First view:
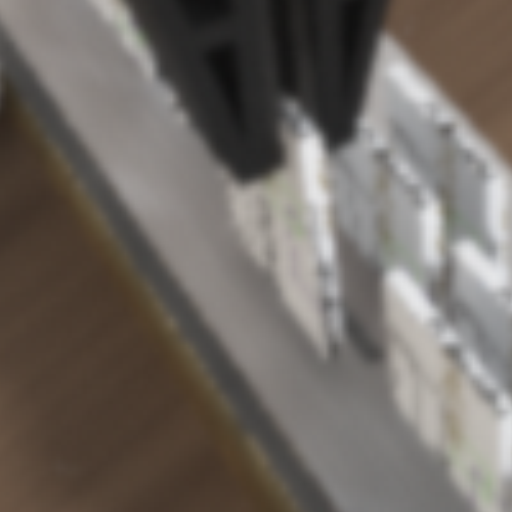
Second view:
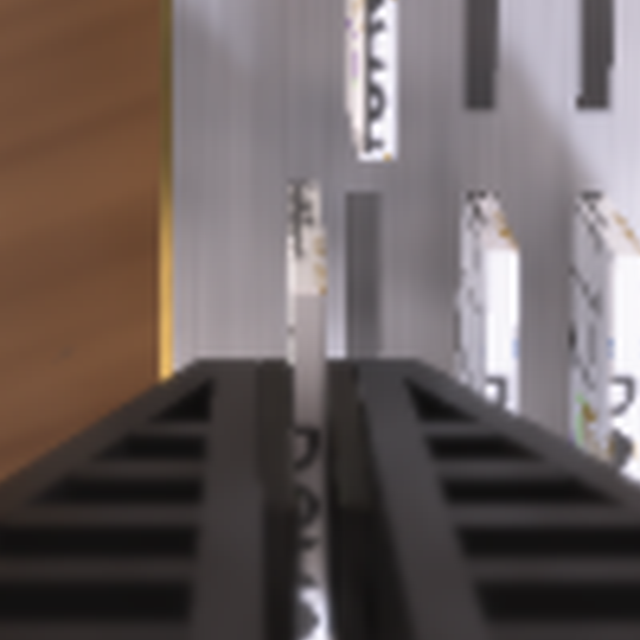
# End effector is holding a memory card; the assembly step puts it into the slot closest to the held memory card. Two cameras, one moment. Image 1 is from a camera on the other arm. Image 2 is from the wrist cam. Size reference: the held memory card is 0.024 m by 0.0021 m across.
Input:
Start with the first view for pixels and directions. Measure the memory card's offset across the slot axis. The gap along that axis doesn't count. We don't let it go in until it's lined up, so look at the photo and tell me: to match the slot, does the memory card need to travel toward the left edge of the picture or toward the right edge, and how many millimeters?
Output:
Toward the right edge, 4.6 mm

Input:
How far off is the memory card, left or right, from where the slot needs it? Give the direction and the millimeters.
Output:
4.6 mm left

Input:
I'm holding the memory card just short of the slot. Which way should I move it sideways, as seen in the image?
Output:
Right.
